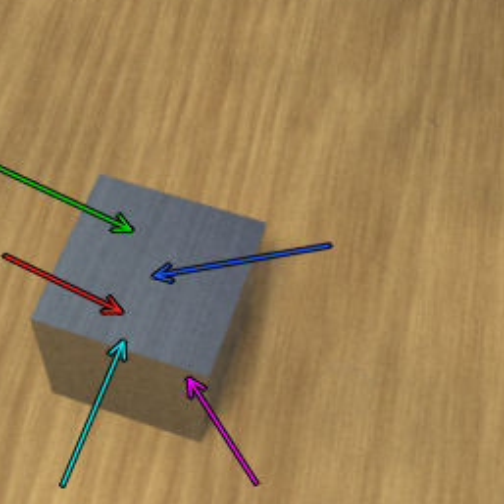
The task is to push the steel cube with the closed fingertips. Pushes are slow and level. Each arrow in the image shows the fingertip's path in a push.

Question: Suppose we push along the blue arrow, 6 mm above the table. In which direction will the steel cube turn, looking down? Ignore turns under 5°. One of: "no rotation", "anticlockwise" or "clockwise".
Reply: anticlockwise
